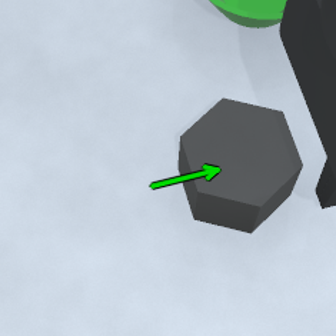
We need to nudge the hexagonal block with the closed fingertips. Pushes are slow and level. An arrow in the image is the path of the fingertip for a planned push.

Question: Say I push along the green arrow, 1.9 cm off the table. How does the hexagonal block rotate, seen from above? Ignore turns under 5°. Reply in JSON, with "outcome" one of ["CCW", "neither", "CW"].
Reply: {"outcome": "neither"}

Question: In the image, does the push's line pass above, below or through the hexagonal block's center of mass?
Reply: Through it

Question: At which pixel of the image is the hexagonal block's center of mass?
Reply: (237, 166)
